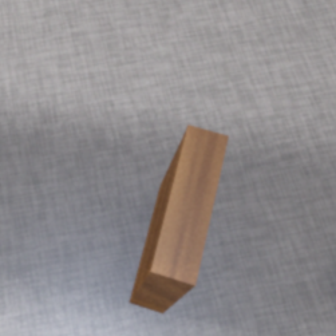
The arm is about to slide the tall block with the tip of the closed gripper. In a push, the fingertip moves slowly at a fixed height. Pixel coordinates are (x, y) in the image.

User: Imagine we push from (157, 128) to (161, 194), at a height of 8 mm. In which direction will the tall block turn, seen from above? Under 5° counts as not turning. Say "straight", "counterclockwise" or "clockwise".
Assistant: straight
